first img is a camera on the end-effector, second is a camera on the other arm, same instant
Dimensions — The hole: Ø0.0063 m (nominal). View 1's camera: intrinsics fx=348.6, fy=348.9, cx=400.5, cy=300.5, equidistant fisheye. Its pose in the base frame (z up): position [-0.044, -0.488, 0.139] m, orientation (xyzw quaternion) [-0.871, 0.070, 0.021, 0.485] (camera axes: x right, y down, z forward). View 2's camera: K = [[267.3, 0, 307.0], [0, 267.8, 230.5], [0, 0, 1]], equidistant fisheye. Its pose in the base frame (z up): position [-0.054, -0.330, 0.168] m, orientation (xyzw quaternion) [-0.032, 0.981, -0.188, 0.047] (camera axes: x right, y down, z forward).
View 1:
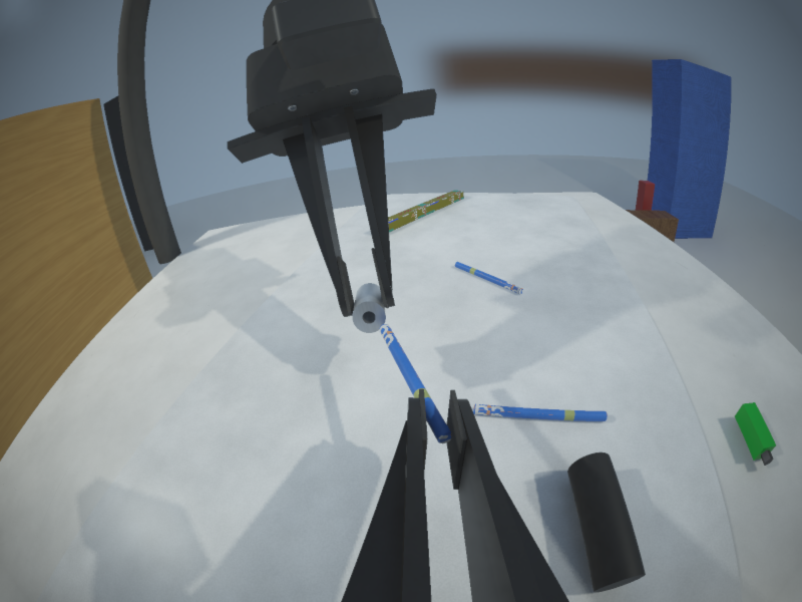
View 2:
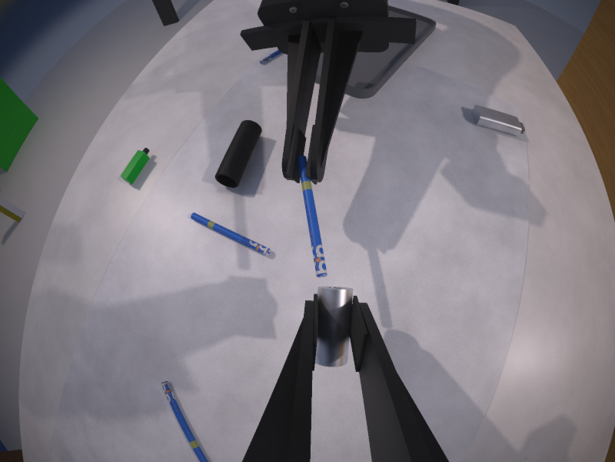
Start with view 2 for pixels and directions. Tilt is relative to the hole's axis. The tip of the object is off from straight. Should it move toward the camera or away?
away
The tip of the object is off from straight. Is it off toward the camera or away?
toward
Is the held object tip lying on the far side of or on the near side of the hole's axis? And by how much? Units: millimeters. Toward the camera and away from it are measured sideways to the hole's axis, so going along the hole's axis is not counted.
far side, 5 mm
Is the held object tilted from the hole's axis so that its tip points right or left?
right
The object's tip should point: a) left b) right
a
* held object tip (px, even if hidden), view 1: x=384, y=328
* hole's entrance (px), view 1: x=369, y=317
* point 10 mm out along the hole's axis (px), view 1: x=368, y=325
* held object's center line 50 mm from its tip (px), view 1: x=424, y=401
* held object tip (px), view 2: x=321, y=276
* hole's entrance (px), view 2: x=335, y=287
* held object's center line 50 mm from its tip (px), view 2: x=306, y=185
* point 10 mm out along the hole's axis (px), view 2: x=336, y=265
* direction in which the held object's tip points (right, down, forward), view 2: [0.15, 0.92, -0.36]
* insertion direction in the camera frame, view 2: [-0.06, 0.99, -0.13]
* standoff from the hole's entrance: 5 mm
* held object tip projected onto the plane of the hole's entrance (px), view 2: x=321, y=286
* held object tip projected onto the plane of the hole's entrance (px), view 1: x=384, y=324
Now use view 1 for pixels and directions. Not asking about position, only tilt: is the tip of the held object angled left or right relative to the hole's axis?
left
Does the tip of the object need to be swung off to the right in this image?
Yes.
